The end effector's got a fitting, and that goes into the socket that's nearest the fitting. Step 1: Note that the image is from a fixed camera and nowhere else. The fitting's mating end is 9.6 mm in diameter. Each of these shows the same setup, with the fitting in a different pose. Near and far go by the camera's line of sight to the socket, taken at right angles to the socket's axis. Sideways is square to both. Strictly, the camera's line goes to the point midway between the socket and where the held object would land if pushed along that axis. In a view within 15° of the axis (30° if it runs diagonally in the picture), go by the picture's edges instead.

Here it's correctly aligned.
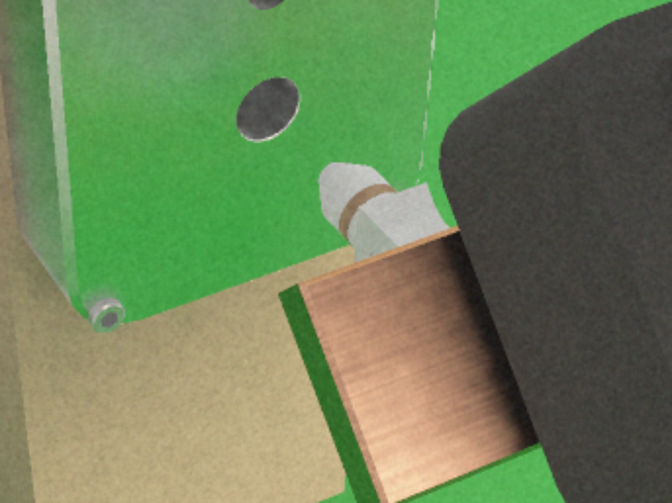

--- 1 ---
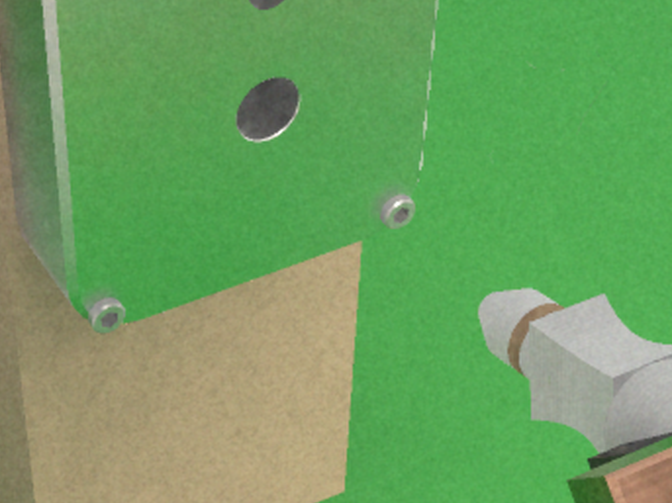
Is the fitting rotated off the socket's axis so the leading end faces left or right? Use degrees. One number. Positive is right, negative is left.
-8
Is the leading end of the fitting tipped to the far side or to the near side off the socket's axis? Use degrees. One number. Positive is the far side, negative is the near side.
11
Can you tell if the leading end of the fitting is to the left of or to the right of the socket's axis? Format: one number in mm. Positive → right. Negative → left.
2.9
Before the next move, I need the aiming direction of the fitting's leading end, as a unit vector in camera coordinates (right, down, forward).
[-0.42, -0.44, 0.80]

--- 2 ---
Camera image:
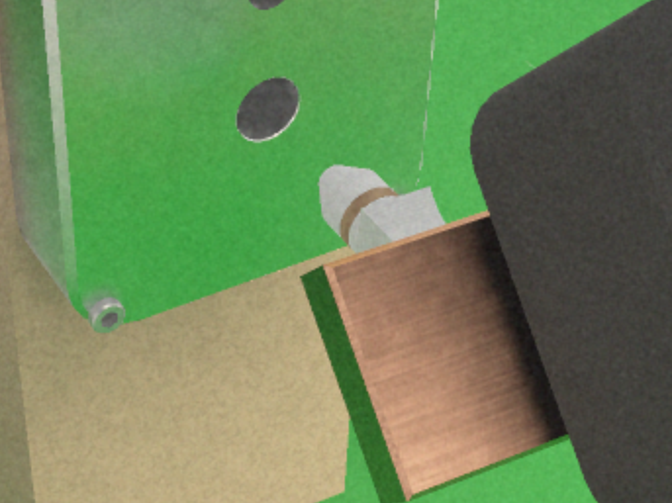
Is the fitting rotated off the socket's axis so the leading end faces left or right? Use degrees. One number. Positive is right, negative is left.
0
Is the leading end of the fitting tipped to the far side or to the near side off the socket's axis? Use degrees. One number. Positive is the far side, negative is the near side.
0
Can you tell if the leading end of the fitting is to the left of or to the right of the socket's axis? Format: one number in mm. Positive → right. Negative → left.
-0.3
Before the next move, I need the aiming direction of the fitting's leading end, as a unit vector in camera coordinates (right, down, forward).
[-0.44, -0.62, 0.65]

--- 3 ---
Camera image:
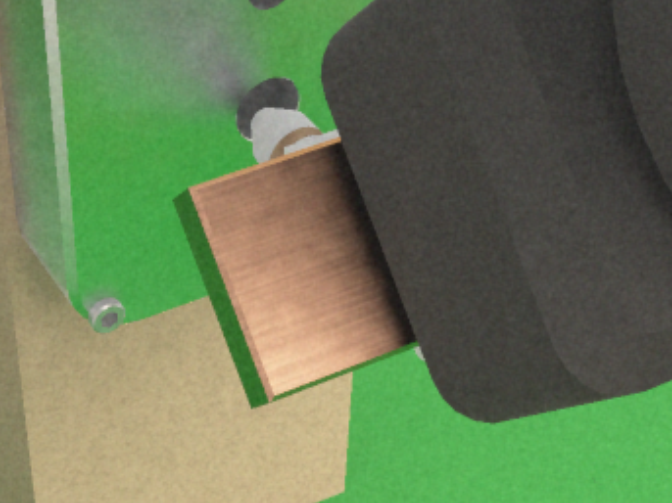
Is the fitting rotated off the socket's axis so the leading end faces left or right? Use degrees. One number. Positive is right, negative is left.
0
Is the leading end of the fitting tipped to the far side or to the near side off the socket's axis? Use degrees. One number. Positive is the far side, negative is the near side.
0
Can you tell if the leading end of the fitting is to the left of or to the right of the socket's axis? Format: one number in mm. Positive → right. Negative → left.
-1.6
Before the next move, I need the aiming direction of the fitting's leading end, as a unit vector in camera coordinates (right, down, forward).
[-0.43, -0.62, 0.65]

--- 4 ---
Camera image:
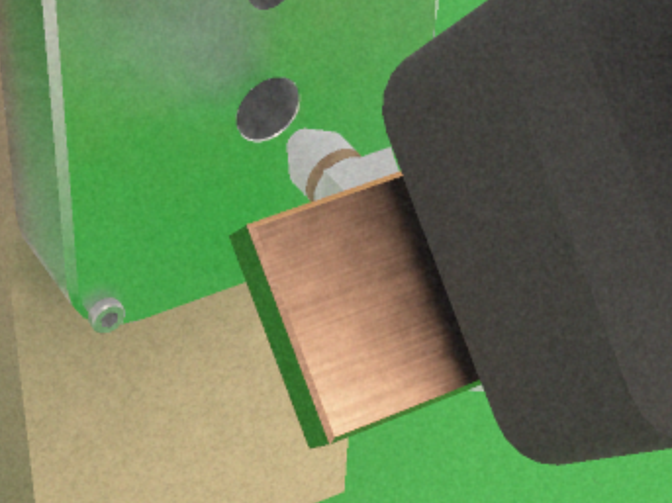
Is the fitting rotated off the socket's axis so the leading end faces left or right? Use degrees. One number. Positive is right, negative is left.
0
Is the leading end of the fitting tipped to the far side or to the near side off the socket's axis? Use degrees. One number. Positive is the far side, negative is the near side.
0
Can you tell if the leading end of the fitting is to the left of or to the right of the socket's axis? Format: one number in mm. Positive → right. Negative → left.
0.1
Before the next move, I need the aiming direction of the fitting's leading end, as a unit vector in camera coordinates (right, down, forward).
[-0.43, -0.62, 0.65]

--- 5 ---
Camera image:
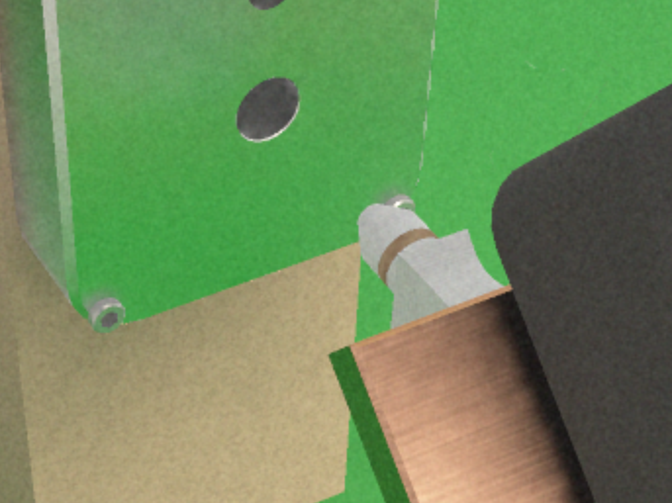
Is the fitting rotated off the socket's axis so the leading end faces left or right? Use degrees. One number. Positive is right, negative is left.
1
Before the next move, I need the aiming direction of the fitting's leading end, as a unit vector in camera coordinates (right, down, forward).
[-0.42, -0.63, 0.65]

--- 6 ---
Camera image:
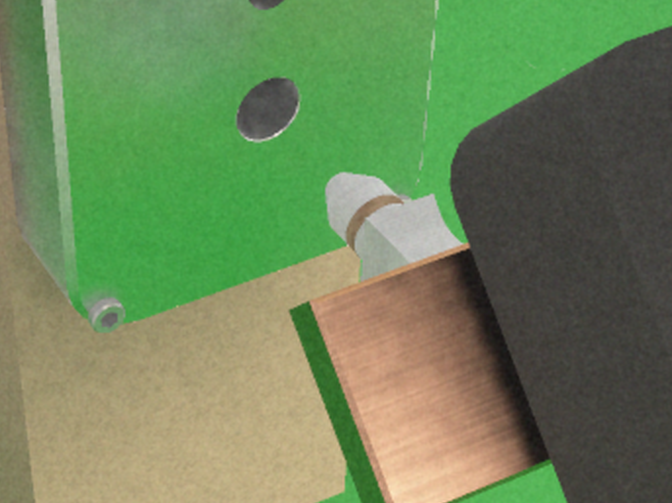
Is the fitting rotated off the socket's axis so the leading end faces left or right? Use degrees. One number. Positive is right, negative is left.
0
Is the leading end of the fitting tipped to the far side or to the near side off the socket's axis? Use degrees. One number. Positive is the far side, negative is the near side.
0
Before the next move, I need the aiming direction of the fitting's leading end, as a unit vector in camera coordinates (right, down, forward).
[-0.43, -0.62, 0.65]

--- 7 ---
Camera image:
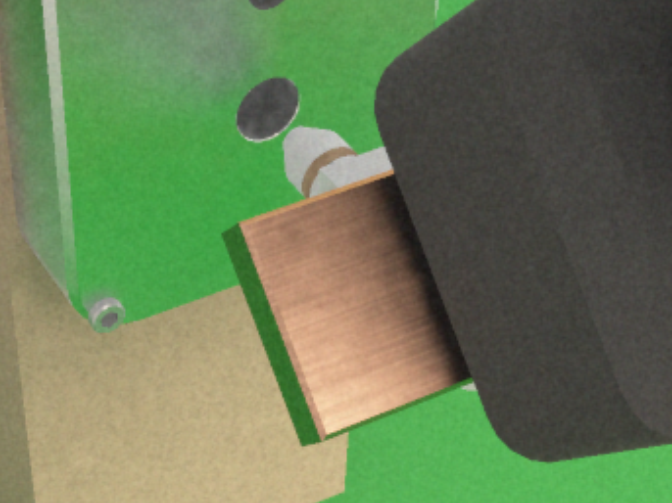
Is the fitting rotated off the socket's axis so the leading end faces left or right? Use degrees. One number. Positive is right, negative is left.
0
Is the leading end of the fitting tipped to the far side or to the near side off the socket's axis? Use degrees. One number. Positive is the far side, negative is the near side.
0
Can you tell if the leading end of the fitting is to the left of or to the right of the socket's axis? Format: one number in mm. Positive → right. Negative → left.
-0.1
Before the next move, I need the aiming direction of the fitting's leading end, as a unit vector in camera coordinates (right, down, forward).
[-0.43, -0.63, 0.65]
